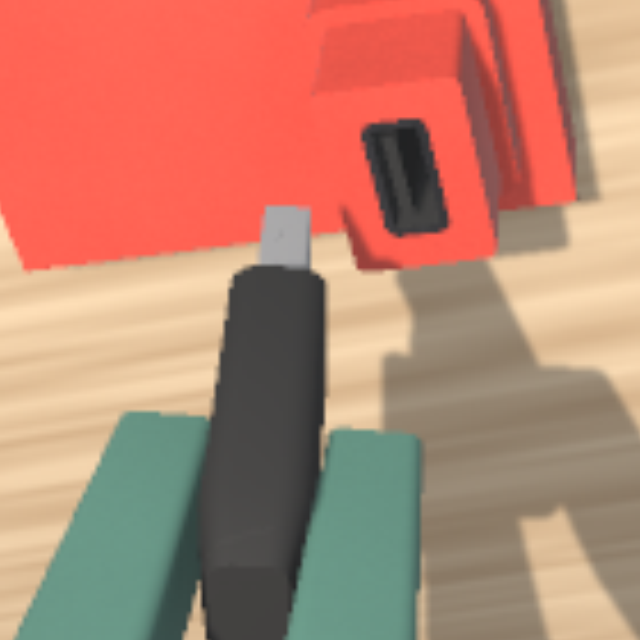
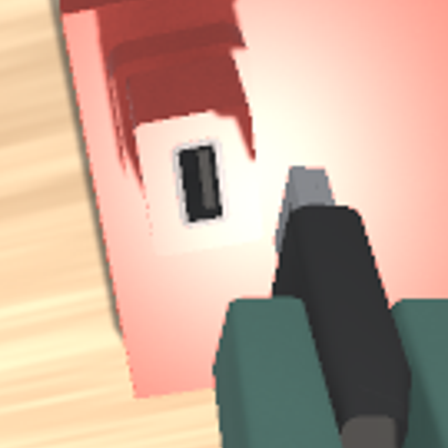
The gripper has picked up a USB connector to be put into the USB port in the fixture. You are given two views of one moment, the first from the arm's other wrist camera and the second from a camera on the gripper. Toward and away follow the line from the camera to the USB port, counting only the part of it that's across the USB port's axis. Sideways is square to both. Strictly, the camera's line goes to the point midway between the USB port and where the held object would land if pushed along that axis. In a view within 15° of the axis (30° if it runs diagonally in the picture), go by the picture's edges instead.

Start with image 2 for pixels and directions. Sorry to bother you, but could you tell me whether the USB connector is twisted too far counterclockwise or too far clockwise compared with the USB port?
Clockwise

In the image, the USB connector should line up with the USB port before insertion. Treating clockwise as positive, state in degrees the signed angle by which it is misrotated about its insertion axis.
+14°

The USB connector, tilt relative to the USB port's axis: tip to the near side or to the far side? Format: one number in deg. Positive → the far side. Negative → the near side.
2

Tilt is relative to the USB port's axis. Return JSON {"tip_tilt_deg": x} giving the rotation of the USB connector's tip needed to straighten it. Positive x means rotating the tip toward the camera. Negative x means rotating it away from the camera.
{"tip_tilt_deg": 2}

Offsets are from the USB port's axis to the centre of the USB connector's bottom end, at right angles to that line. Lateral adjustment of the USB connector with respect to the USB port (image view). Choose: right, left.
Left

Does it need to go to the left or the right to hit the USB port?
left
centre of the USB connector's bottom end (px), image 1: [288, 253]
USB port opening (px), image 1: [406, 178]
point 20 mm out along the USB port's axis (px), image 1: [391, 305]
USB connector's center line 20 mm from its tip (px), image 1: [273, 394]
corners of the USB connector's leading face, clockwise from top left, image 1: [264, 203], [312, 205], [311, 301], [265, 299]
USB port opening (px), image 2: [200, 184]
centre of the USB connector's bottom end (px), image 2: [298, 204]
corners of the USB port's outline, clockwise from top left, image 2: [177, 150], [214, 143], [223, 216], [188, 222]
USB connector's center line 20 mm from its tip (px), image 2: [324, 303]
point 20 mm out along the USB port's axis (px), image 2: [222, 276]
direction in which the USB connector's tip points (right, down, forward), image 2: [0.09, -0.62, 0.78]
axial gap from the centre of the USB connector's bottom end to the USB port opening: 9 mm
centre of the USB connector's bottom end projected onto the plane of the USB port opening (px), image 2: [285, 164]
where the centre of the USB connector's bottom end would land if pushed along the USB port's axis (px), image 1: [299, 198]
